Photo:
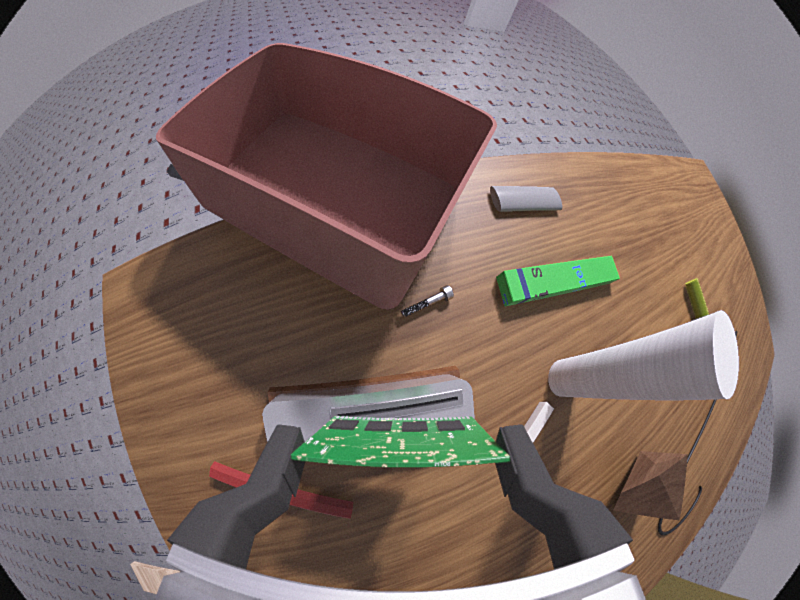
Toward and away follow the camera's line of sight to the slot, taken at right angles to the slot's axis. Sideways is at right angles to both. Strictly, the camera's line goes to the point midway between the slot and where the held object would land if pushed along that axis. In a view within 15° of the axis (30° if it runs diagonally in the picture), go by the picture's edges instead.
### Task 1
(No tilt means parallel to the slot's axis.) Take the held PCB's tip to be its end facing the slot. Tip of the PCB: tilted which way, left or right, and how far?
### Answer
8.1° to the right

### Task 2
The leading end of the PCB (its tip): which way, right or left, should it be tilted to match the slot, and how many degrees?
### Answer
Left, 8.1°

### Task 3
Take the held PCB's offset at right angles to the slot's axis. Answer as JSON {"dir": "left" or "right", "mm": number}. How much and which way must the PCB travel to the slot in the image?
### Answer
{"dir": "right", "mm": 1.7}

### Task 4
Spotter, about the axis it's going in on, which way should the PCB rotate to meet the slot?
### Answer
Counterclockwise

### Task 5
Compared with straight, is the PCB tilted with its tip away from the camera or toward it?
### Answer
It's tilted with its tip away from the camera.

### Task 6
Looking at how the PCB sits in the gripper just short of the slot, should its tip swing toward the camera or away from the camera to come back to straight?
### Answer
Its tip should swing 8.8° toward the camera.

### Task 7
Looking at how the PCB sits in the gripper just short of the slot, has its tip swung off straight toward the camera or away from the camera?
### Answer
Its tip has swung 8.8° away from the camera.
